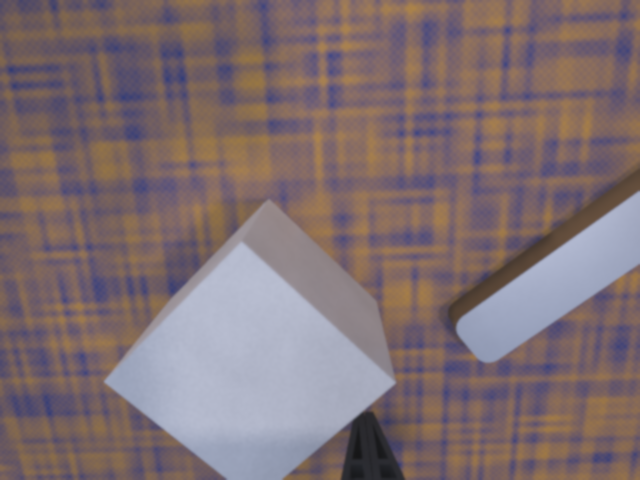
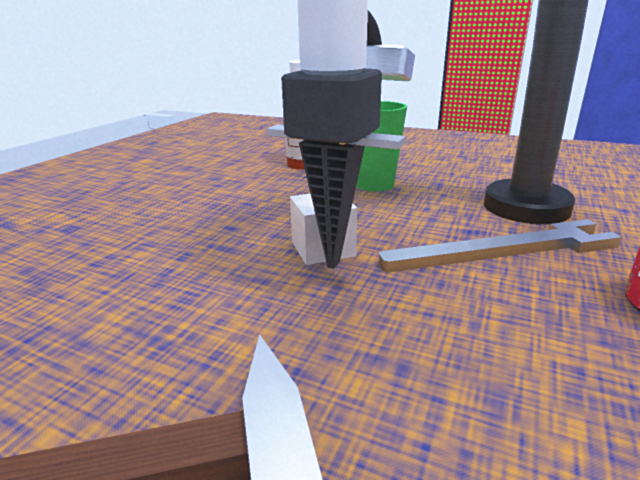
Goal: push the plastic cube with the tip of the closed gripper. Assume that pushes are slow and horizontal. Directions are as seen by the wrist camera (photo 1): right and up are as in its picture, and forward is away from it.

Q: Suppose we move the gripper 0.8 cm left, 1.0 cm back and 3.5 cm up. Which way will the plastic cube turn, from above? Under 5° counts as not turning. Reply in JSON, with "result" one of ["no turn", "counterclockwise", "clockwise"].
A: {"result": "counterclockwise"}
